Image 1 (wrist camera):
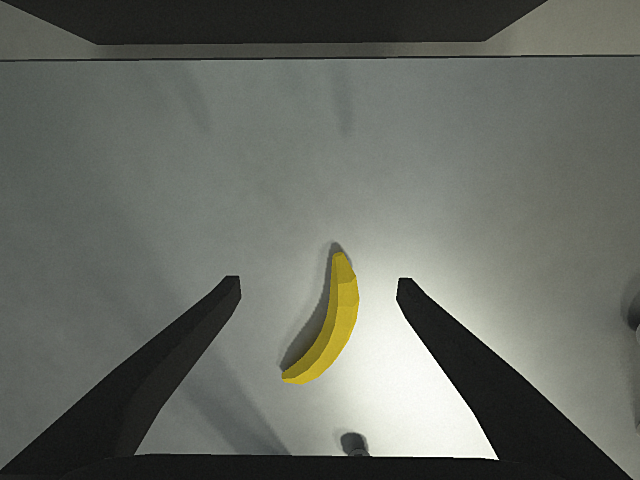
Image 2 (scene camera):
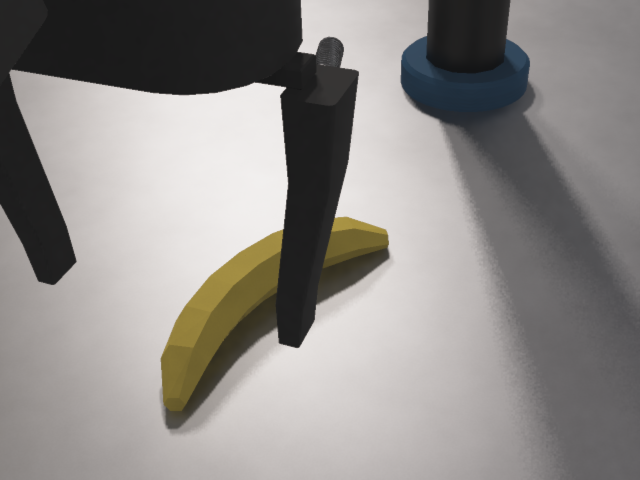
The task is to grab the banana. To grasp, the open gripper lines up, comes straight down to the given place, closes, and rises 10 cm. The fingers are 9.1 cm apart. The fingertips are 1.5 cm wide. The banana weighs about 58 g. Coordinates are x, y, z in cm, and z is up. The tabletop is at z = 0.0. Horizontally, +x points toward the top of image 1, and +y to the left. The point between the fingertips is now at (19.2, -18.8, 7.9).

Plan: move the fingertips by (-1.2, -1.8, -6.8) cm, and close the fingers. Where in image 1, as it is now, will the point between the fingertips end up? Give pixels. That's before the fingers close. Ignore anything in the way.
(340, 259)

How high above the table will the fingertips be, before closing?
1.1 cm

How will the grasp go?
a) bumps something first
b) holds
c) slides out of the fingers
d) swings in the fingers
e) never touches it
c
